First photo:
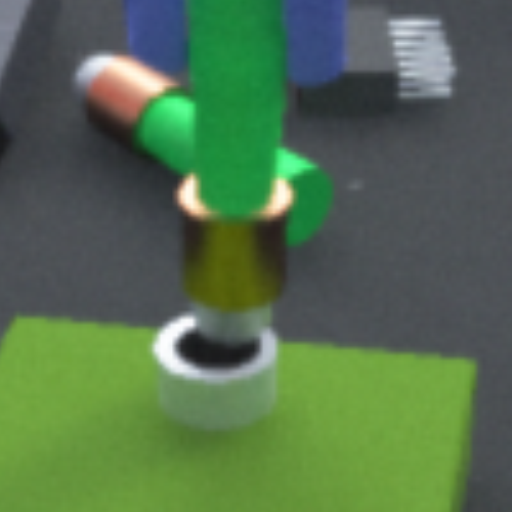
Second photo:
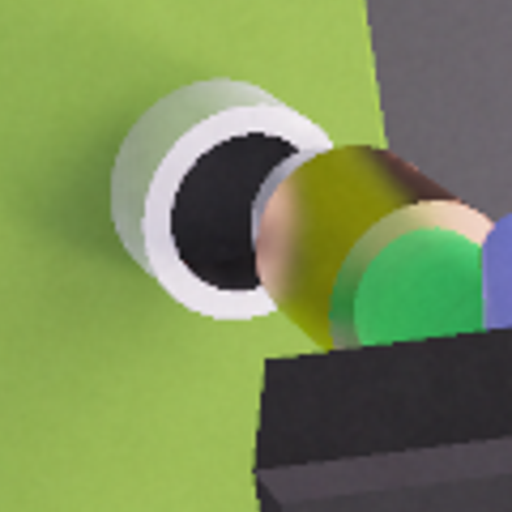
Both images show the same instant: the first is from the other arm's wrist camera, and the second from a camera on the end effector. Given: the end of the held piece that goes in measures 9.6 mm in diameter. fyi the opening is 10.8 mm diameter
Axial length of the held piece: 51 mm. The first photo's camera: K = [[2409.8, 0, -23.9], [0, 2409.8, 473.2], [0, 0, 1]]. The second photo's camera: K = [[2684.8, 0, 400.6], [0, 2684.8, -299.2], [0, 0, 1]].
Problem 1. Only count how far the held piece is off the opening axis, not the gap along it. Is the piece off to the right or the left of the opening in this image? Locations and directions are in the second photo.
The right
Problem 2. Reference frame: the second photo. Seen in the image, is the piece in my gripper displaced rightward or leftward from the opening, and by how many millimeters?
Rightward, 4 mm
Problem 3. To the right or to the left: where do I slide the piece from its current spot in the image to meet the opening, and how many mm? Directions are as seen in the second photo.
To the left, 4 mm
